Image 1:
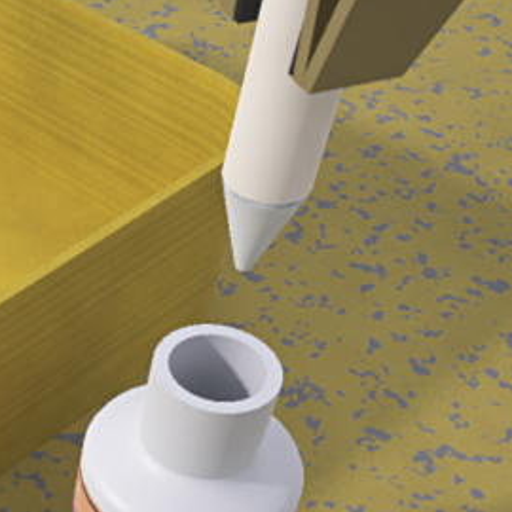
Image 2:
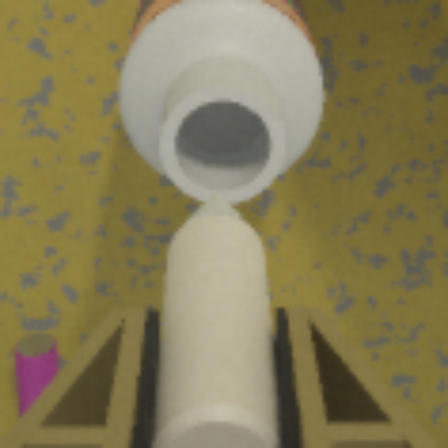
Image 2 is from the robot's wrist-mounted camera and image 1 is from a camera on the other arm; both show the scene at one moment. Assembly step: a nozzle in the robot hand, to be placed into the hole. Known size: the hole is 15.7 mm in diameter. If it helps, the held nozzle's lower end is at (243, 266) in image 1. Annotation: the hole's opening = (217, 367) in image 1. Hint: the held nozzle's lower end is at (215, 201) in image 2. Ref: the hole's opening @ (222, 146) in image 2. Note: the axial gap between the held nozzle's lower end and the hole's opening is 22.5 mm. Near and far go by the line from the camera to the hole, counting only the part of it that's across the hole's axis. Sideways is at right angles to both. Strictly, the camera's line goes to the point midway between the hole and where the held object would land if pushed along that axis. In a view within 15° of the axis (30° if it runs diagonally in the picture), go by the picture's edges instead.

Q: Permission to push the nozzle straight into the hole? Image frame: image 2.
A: Yes. It's lined up and straight, so guide it straight in.

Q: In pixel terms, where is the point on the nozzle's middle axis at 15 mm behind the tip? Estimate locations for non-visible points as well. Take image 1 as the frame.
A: (265, 183)

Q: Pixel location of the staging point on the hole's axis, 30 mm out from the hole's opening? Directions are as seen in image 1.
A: (257, 219)

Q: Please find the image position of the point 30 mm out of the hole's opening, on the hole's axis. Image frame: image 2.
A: (224, 235)

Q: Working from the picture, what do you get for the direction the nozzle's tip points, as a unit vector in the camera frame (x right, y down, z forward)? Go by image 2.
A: [-0.02, -0.24, 0.97]

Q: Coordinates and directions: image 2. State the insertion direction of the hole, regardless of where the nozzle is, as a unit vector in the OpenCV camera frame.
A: [-0.02, -0.24, 0.97]

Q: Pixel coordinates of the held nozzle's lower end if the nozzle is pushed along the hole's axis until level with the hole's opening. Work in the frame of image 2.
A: (215, 139)

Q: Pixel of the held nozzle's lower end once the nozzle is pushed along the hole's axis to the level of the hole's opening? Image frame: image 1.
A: (214, 374)

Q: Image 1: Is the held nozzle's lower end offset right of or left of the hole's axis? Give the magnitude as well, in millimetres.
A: 0 mm
